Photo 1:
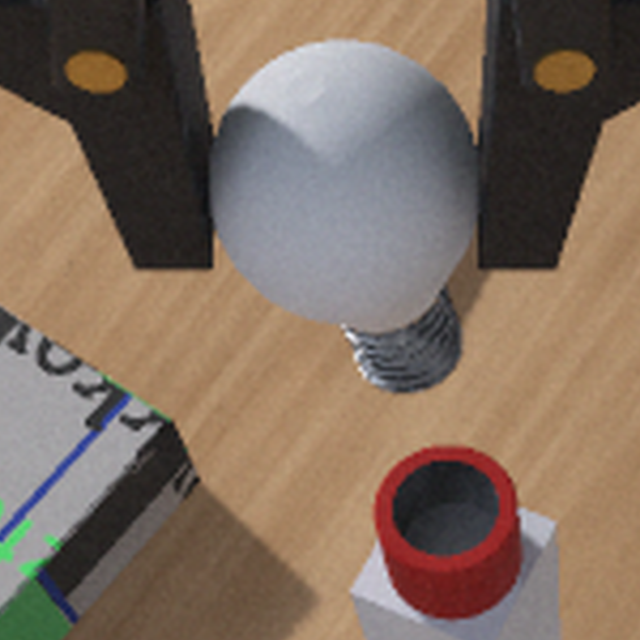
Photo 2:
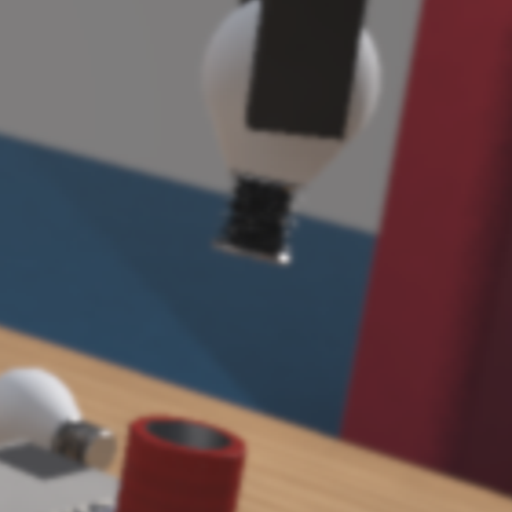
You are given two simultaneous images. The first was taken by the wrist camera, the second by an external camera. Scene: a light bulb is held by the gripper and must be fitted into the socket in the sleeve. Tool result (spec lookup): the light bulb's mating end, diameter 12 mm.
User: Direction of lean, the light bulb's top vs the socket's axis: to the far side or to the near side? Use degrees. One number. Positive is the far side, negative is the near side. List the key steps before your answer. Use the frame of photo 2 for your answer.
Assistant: If it were straight, the light bulb would be seen about 78° from end-on
It's seen about 87° from end-on
Its top leans 87 - 78 = 9° to the far side, so its lower end points to the near side
=> 9
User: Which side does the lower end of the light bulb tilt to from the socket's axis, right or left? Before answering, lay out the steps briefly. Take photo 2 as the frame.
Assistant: Lower end at [249, 254]
10 mm back along its center line: [264, 189]
If it were straight, that would be at [261, 190]
The difference has a component of 3.3 px right
At about 6.83 px/mm, that's 3.3 / 6.83 = 0.5 mm
Its top leans asin(0.5 / 10) = 3° that way, so its lower end points left
=> Left
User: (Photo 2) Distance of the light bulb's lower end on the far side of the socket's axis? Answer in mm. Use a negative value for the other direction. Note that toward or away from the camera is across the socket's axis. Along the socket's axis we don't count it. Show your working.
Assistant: Photo 2: lower end at [249, 254], socket at [188, 434]
Photo 1: lower end at [412, 351], socket at [445, 507]
Let g be the gap along the axis, d the offset away from photo 2's camera, and s the offset to the right in photo 2
s ≈ 4.3 mm
In photo 2 it looks 28.2 mm out along the axis: 0.96 g + 0.28 d = 28.2
In photo 1 it looks -0.7 mm across the axis (right is positive): -0.97 d + 0.25 s = -0.7
Solving: g = 28.8 mm, d = 1.8 mm
=> 1.8
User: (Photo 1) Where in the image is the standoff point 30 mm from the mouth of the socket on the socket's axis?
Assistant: [424, 381]
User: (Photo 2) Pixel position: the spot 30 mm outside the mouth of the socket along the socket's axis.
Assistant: [221, 244]
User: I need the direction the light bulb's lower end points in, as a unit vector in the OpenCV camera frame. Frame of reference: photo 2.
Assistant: [-0.21, 0.98, 0.04]
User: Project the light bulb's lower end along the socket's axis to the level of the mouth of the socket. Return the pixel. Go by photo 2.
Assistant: [217, 436]
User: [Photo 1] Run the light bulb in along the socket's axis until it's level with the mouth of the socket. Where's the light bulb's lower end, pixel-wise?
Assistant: [434, 475]
